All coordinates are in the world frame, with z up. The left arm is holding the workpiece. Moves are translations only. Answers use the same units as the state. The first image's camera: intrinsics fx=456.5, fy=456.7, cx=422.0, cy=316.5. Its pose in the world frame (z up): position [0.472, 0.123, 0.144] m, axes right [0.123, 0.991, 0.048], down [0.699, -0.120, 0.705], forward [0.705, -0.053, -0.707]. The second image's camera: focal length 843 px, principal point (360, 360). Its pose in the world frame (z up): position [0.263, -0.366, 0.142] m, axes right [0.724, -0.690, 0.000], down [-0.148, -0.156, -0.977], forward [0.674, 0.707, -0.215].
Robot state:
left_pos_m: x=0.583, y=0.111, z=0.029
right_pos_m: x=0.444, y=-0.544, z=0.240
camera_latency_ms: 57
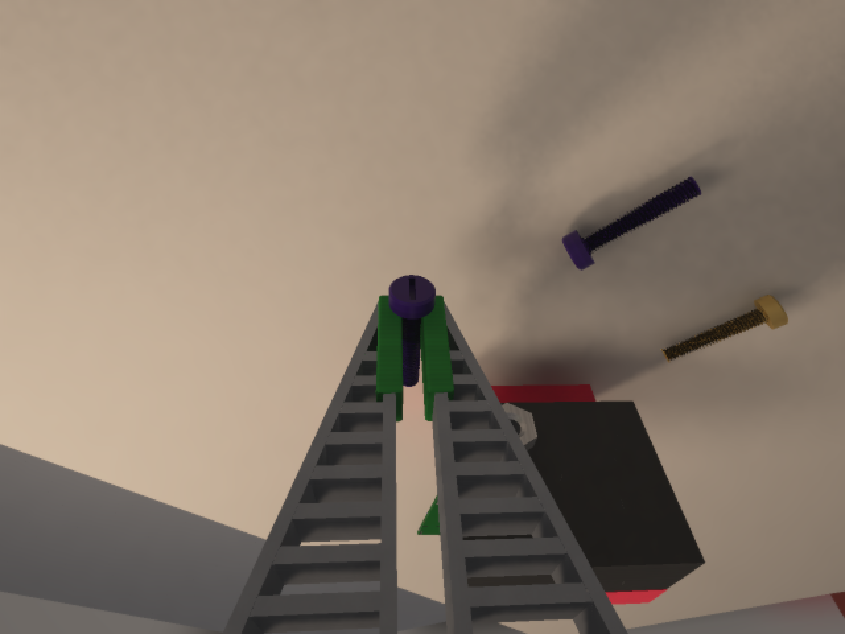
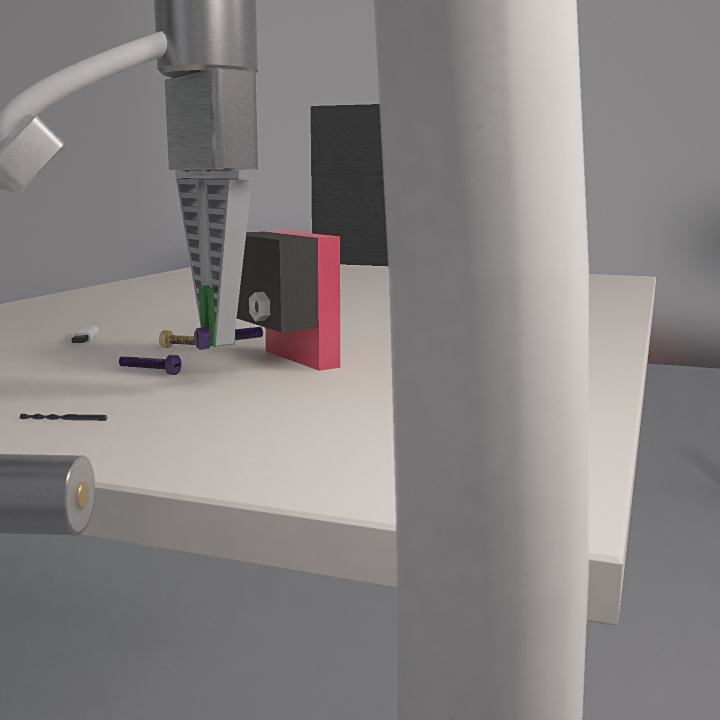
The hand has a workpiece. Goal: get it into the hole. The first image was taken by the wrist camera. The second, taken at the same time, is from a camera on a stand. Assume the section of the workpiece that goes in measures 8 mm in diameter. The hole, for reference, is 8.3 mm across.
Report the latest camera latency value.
57 ms

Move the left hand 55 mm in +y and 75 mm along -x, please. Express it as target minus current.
x=-0.075, y=0.055, z=0.000
